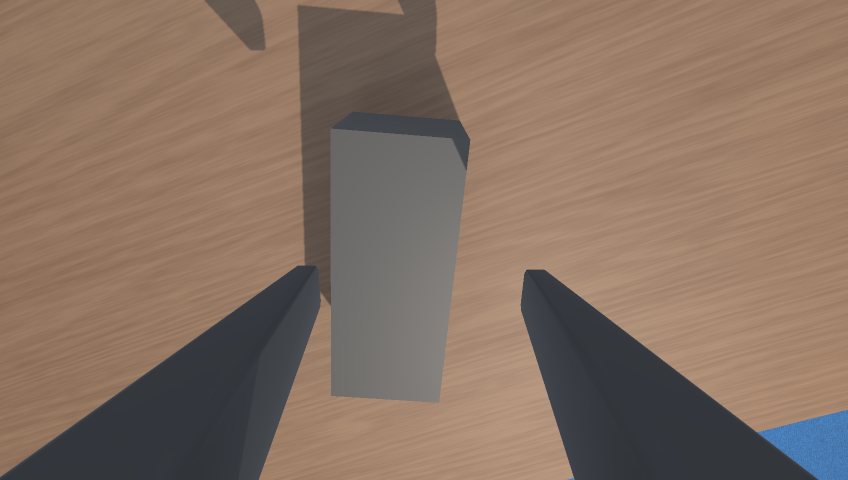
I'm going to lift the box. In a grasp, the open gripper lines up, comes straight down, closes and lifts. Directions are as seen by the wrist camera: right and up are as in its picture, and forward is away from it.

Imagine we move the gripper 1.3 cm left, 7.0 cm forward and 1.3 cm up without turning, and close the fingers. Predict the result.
It's held firmly, and lifts cleanly.
